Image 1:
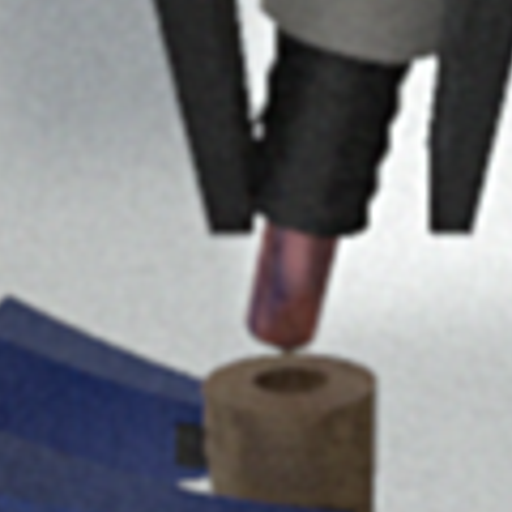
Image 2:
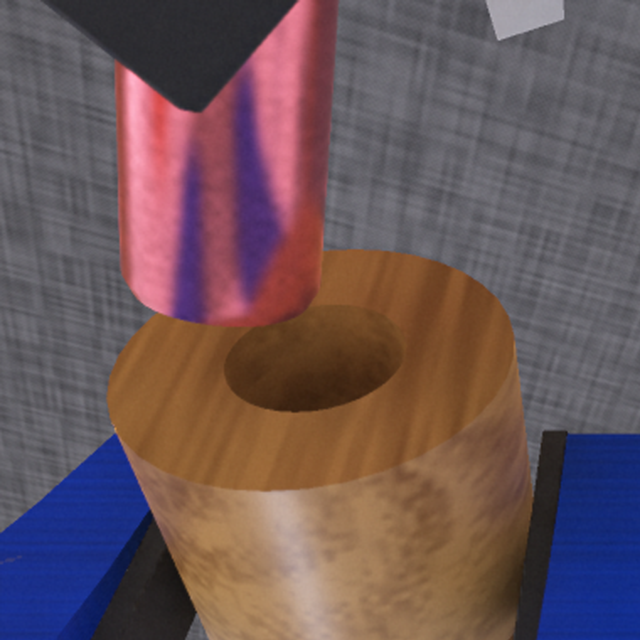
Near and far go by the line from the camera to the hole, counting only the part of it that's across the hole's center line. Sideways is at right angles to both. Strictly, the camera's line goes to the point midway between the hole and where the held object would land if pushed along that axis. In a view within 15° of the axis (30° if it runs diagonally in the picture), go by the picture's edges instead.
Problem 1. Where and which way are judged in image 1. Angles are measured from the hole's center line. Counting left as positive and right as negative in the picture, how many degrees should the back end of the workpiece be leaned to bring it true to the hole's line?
13°

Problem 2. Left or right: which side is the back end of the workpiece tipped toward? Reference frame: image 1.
Right

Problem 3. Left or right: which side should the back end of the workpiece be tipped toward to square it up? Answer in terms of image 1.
Left

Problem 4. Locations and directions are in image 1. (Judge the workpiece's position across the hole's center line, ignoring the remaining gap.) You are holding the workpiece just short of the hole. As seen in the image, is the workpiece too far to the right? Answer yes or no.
No

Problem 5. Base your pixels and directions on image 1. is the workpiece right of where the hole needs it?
no

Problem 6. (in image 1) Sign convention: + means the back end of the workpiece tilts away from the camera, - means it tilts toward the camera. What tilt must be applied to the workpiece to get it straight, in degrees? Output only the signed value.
+14

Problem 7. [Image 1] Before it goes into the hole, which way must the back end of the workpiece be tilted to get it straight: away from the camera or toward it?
The back end must be tilted 14° away from the camera.

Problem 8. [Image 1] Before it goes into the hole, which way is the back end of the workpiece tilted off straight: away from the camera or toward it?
The back end is tilted 14° toward the camera.

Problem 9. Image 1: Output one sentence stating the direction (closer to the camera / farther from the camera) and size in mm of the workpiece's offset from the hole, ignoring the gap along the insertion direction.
The workpiece is 3.9 mm farther from the camera.
